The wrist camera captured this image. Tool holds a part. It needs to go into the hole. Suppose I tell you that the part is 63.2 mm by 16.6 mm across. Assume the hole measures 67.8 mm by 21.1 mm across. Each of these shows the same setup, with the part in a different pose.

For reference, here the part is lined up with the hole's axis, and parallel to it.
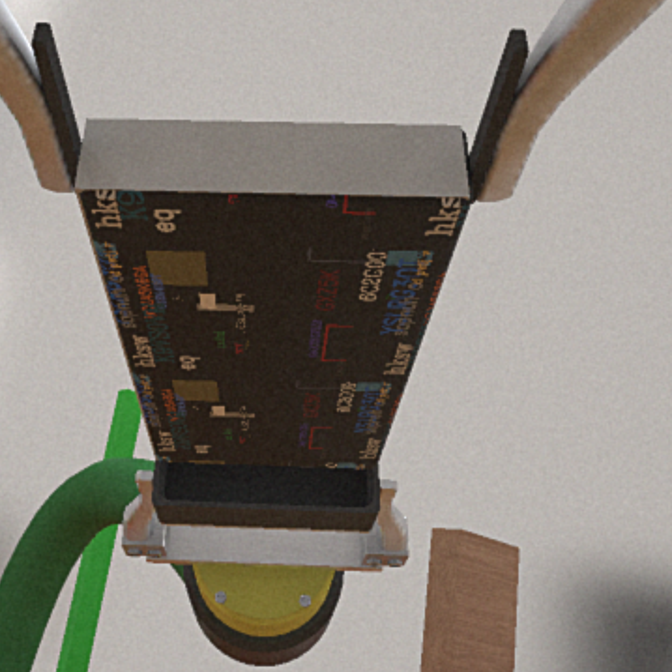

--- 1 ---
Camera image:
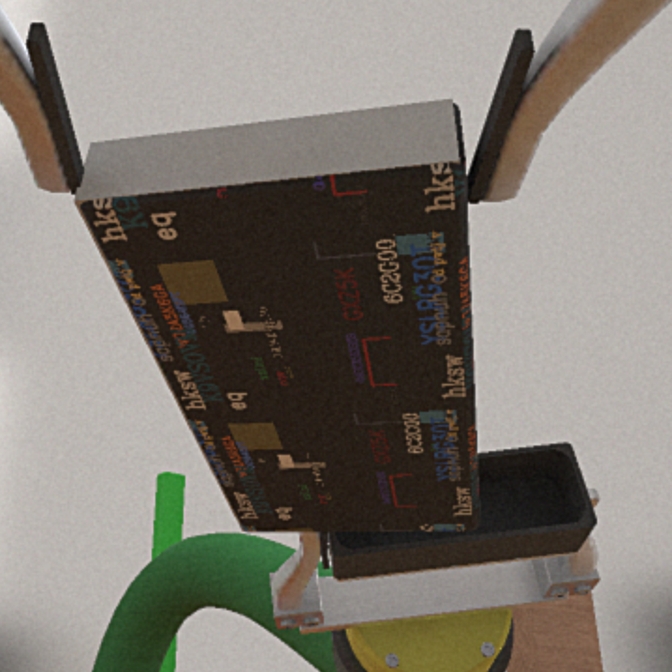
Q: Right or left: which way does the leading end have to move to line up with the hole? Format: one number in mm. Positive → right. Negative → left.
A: 25
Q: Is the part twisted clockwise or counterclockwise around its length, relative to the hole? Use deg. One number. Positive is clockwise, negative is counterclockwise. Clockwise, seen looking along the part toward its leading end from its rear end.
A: 9
